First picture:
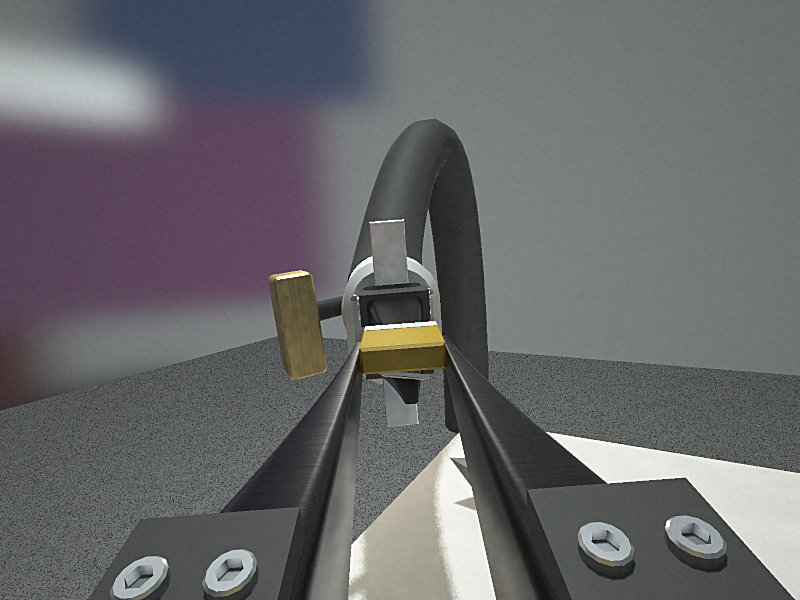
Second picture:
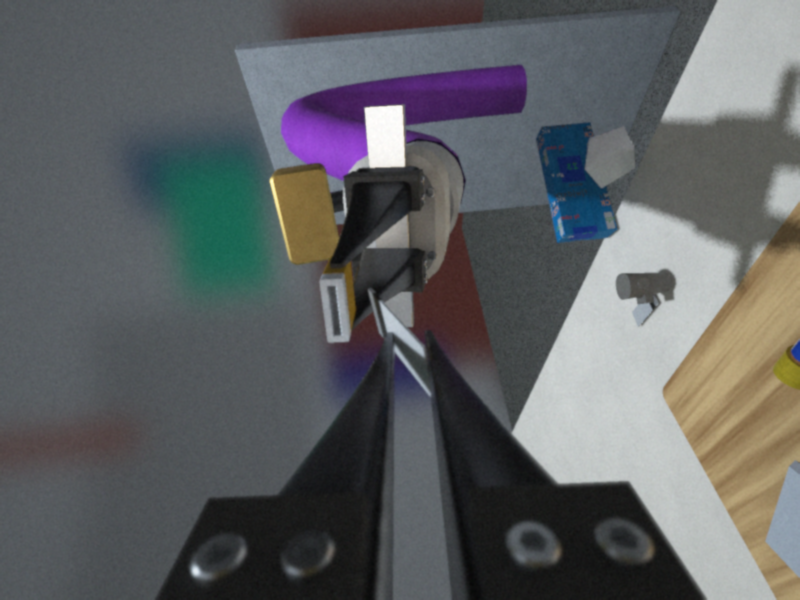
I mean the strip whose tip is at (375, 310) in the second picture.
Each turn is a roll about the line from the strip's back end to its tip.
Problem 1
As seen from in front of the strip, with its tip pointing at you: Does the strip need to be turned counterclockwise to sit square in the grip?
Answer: Yes

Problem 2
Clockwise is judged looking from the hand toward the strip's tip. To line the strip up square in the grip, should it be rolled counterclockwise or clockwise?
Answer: Clockwise

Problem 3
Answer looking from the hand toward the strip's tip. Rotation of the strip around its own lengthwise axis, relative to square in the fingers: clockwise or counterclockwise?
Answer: Counterclockwise

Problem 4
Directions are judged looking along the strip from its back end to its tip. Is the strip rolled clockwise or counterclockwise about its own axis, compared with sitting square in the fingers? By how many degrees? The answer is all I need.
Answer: 9° counterclockwise
